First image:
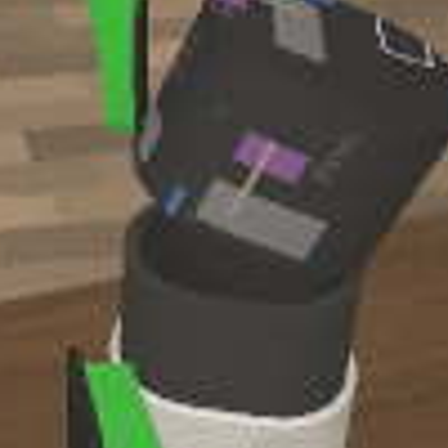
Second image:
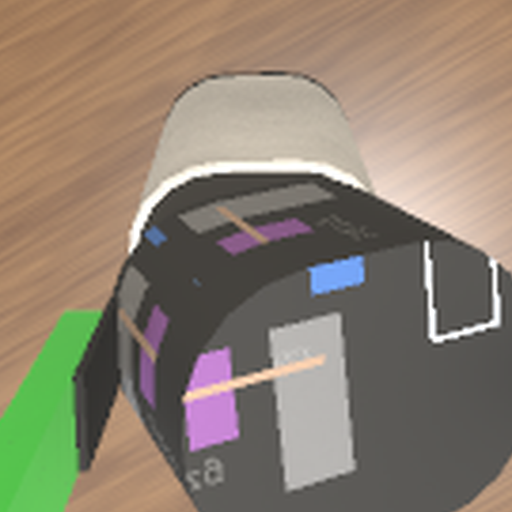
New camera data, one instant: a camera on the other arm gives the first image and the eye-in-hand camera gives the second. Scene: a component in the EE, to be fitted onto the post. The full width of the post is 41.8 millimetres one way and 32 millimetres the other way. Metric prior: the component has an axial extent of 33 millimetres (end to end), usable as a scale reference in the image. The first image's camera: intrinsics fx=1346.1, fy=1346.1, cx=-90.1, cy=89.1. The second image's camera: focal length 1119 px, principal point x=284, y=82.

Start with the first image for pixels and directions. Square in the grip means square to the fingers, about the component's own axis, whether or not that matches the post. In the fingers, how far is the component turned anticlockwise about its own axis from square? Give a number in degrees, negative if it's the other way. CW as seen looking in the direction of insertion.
4.9
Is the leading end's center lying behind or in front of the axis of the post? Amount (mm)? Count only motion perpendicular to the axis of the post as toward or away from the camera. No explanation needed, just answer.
behind, 4.9 mm
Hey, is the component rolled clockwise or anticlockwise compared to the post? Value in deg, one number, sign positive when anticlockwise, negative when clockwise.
4.5
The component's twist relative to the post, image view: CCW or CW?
CCW
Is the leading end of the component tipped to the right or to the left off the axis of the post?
left
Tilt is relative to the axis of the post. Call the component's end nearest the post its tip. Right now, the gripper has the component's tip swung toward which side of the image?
Left
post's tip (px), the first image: x=241, y=249
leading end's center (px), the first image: x=250, y=195
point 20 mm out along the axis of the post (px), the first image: x=251, y=156
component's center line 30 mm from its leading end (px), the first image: x=329, y=62
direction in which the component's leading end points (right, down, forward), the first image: [-0.30, 0.78, 0.55]
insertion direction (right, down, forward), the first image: [0.05, 0.86, 0.52]
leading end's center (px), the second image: x=265, y=307
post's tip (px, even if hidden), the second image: x=262, y=316
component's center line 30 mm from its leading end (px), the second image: x=359, y=390
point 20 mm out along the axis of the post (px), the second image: x=264, y=375
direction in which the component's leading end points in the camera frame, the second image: [-0.38, -0.14, 0.91]
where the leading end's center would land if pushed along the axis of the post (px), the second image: x=264, y=285
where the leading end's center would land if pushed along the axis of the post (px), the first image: x=246, y=233
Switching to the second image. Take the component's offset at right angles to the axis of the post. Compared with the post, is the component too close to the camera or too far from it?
Too close
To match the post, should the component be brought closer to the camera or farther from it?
Farther
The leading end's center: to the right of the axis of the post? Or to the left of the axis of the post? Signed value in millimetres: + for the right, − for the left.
0.5
